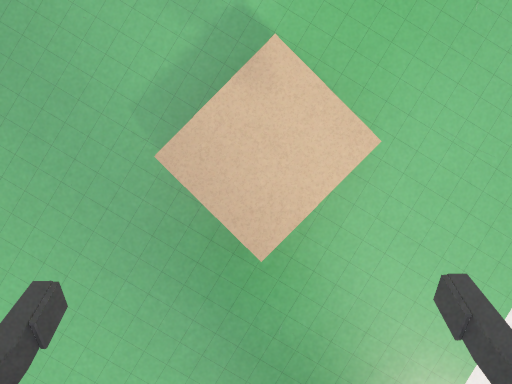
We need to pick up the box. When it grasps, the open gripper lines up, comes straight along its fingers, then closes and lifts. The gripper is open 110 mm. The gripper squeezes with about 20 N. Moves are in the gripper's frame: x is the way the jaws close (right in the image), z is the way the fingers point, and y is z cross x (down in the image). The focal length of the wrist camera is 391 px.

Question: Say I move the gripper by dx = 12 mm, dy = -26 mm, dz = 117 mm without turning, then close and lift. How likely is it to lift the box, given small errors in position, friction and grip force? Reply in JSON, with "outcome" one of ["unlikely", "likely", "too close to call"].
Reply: {"outcome": "unlikely"}

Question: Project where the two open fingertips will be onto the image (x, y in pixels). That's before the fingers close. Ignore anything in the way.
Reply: [164, 88] and [377, 85]
